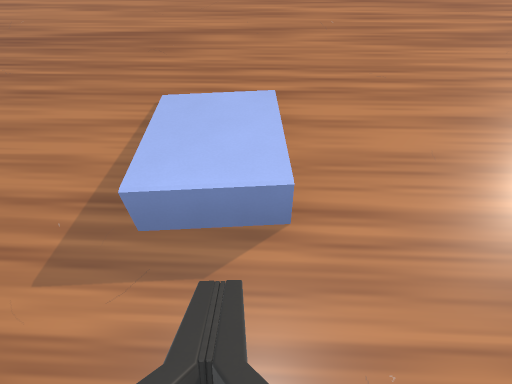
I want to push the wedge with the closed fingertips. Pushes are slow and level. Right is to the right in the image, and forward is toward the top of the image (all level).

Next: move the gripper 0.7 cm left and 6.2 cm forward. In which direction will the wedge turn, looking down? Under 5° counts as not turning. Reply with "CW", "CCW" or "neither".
neither
